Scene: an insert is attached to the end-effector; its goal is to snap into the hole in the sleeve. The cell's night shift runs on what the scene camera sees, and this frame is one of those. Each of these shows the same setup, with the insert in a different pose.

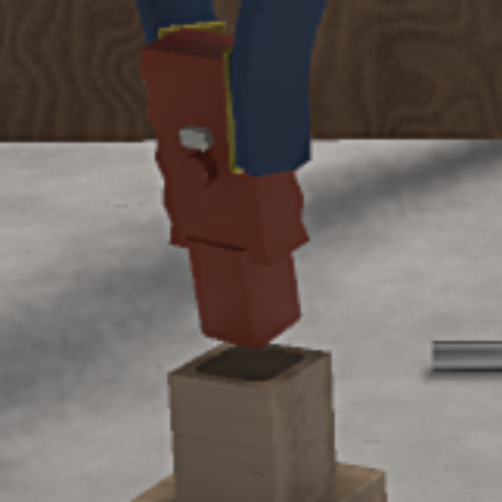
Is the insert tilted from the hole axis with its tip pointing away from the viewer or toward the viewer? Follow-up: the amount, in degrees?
away, 9 degrees
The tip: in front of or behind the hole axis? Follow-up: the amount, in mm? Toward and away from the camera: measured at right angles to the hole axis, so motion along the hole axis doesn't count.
behind, 4.7 mm
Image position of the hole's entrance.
[250, 362]
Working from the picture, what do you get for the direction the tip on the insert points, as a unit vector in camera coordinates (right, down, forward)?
[0.08, 0.89, 0.45]

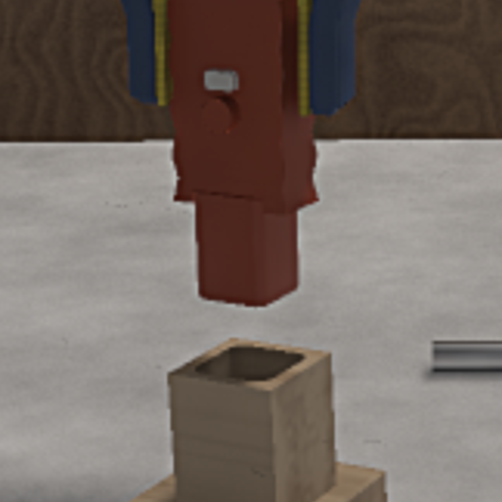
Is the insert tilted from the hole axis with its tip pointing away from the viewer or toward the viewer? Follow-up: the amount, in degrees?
0 degrees
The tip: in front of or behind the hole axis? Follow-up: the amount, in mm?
behind, 0.8 mm
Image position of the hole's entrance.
[250, 362]
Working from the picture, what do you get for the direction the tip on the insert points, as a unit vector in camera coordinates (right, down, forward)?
[0.00, 0.95, 0.31]

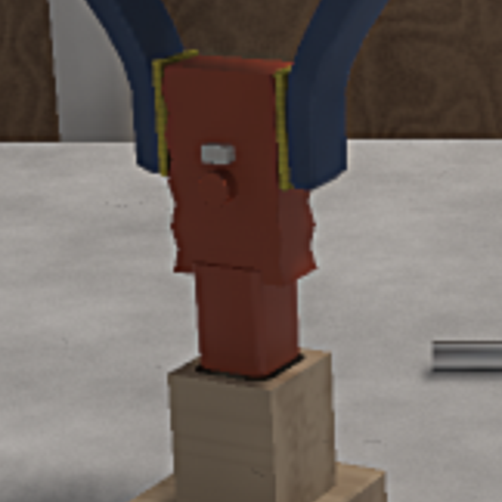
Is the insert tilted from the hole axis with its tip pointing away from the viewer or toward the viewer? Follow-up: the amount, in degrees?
0 degrees
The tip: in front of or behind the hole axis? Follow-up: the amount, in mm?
0.0 mm
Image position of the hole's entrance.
[250, 362]
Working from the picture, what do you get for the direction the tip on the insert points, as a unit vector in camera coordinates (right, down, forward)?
[0.02, 0.95, 0.30]

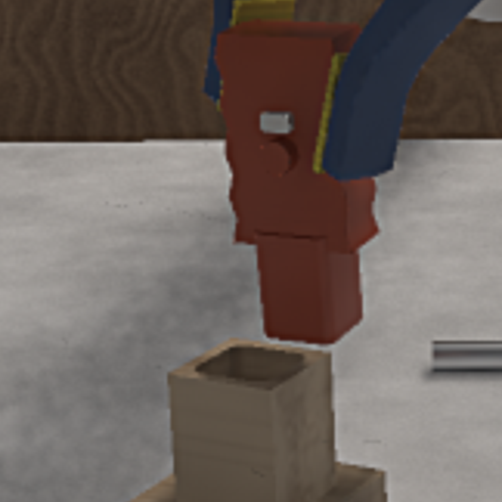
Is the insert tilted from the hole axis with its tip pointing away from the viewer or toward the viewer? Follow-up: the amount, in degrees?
away, 3 degrees
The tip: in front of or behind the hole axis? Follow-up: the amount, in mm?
in front, 5.9 mm
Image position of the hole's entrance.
[250, 362]
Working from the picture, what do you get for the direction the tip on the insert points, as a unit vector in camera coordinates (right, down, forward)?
[0.05, 0.93, 0.36]

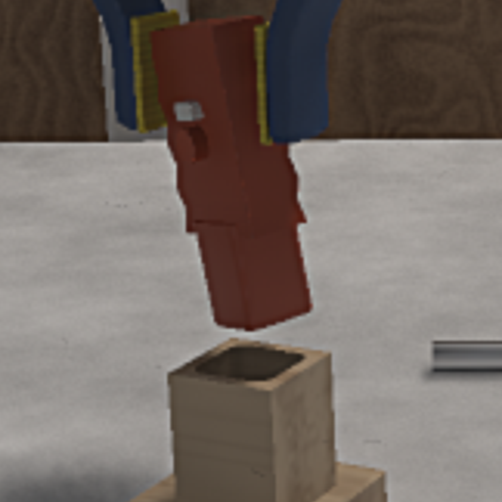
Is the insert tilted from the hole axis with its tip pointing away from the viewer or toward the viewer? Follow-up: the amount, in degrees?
toward, 6 degrees
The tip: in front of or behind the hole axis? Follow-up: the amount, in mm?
behind, 4.9 mm
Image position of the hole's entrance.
[250, 362]
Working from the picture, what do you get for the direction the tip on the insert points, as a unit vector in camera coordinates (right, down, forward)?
[0.17, 0.96, 0.22]

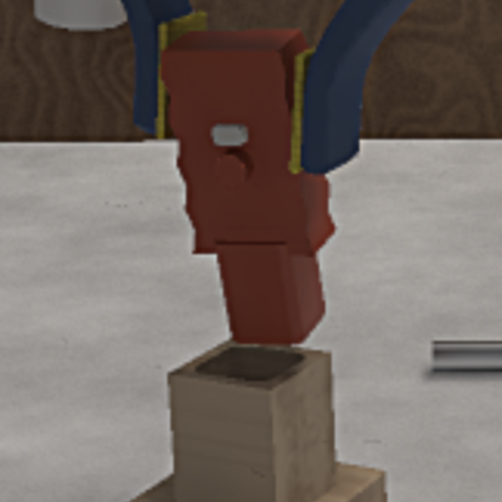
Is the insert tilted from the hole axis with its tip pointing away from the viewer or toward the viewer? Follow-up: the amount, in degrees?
away, 7 degrees
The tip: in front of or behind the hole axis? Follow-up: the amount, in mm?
behind, 0.4 mm
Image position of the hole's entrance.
[250, 362]
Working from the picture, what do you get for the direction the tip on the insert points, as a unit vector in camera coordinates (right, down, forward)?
[0.11, 0.90, 0.42]

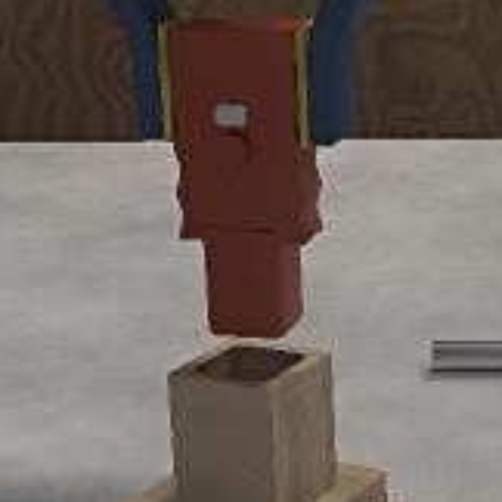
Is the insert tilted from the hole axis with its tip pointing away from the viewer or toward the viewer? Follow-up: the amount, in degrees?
0 degrees
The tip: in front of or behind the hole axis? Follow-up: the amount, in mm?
in front, 0.9 mm
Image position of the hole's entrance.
[250, 362]
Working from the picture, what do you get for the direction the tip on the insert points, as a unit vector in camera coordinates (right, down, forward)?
[0.02, 0.95, 0.30]

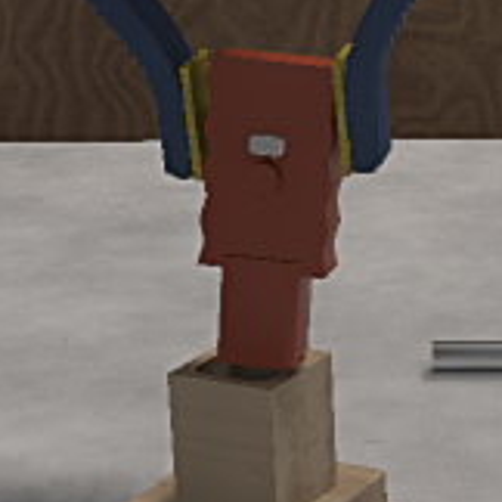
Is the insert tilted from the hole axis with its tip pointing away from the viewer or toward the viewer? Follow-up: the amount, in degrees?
toward, 3 degrees
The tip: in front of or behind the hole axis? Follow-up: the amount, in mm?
in front, 0.5 mm
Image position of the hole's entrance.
[250, 362]
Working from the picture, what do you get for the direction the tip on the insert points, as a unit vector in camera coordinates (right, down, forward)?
[-0.08, 0.97, 0.25]
